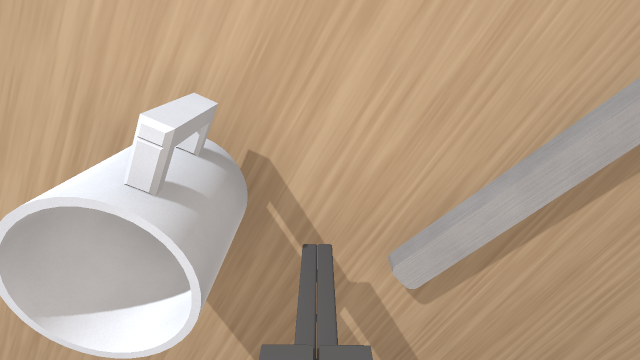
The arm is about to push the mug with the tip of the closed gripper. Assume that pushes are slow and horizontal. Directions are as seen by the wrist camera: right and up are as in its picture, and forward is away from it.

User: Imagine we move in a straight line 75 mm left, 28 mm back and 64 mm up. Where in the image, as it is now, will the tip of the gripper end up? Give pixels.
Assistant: [163, 143]

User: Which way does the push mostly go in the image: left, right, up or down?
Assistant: left

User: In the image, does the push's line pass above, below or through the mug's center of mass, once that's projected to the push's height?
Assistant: Above it

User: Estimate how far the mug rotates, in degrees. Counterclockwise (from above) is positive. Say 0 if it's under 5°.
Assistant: 44
